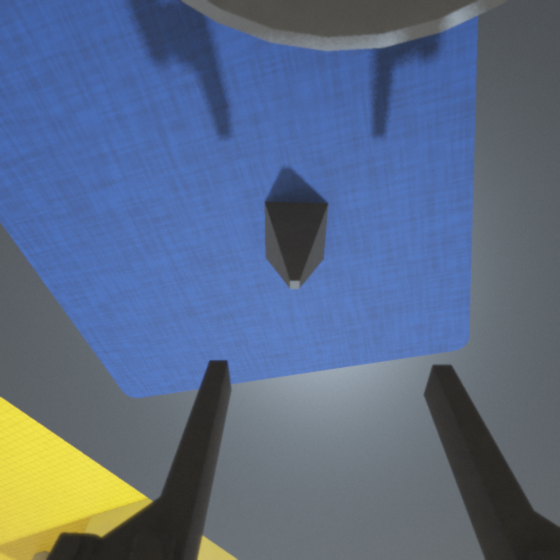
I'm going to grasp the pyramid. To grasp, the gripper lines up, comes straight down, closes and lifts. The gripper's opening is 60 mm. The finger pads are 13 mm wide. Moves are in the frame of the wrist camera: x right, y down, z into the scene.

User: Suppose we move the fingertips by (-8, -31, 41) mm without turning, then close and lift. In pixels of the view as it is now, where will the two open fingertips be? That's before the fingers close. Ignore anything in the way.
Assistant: (225, 275) and (368, 277)

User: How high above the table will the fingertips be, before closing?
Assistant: 43 mm

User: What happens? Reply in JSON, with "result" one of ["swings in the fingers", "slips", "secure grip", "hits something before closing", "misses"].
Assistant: {"result": "secure grip"}

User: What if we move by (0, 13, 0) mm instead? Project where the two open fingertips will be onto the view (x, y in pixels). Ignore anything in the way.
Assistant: (229, 417) and (427, 422)

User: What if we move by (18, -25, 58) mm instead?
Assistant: (284, 289) and (413, 290)

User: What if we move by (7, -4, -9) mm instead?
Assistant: (251, 370) and (468, 375)

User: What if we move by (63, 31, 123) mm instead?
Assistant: (351, 372) and (445, 374)
